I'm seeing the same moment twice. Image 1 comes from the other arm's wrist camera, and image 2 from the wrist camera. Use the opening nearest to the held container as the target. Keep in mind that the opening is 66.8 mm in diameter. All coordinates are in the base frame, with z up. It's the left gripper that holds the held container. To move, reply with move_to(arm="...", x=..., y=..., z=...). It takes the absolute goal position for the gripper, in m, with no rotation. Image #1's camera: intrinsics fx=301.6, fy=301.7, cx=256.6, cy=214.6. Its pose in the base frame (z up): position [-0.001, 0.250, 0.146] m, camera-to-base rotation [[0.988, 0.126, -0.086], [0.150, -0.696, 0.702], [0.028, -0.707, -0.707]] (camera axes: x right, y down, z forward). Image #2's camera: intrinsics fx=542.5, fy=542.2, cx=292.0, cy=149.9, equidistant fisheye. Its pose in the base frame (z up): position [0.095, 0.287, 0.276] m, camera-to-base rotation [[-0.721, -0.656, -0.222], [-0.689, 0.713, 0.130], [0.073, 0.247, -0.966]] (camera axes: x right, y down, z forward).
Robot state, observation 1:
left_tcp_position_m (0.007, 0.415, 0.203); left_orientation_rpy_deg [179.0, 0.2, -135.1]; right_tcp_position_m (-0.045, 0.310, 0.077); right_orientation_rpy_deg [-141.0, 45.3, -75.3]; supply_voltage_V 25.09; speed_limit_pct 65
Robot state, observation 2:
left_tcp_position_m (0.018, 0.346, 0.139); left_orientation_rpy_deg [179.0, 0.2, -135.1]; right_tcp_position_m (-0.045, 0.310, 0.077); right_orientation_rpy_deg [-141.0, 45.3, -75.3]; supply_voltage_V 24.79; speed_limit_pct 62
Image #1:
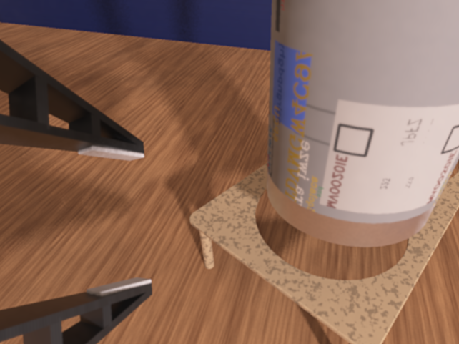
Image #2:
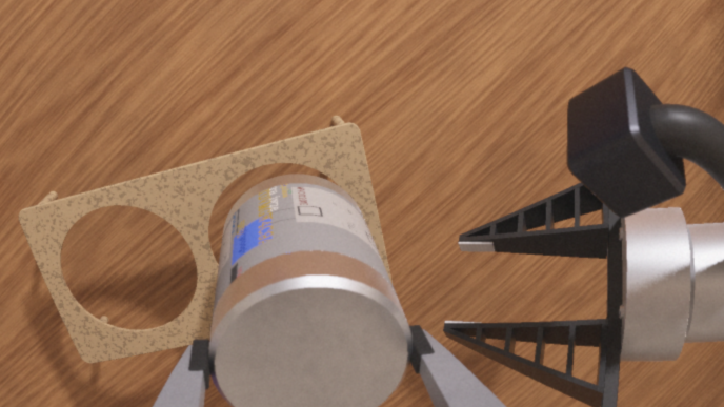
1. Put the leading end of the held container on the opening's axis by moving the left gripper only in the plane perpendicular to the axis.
move_to(arm="left", x=0.017, y=0.353, z=0.139)

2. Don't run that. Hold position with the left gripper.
move_to(arm="left", x=0.018, y=0.346, z=0.139)
